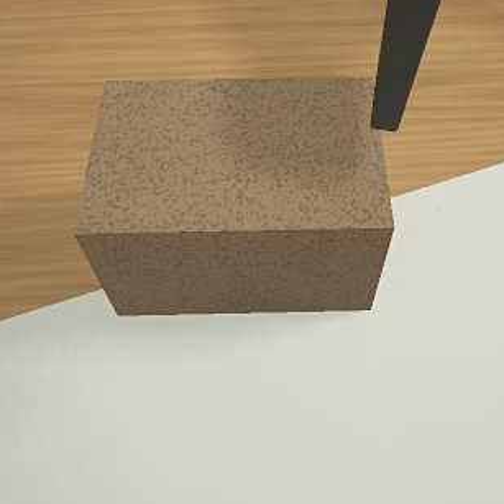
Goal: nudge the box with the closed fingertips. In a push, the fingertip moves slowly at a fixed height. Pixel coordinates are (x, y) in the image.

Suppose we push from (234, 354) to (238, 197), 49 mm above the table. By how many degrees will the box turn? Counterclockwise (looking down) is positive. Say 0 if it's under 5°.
0
